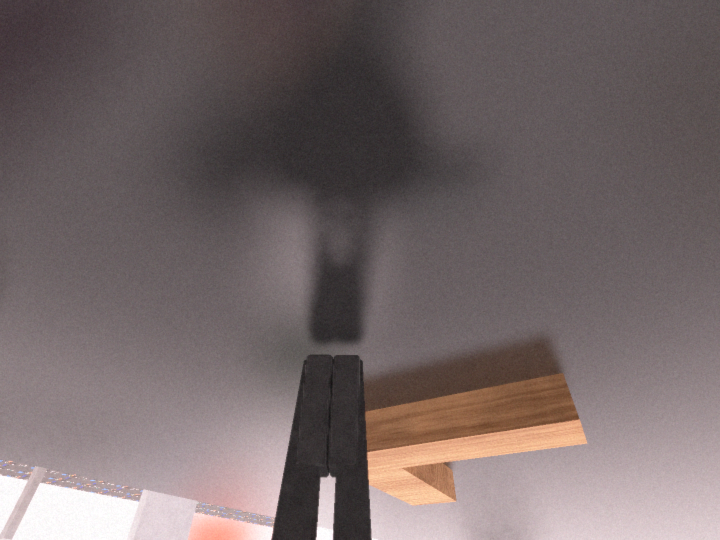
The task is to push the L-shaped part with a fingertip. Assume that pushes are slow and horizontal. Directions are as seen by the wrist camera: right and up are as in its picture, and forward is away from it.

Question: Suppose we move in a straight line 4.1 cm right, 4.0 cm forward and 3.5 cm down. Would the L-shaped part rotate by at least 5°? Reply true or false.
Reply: true

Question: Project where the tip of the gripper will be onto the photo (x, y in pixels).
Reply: [440, 426]

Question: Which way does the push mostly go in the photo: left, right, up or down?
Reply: right

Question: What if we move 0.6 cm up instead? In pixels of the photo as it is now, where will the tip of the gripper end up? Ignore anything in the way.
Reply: [334, 343]
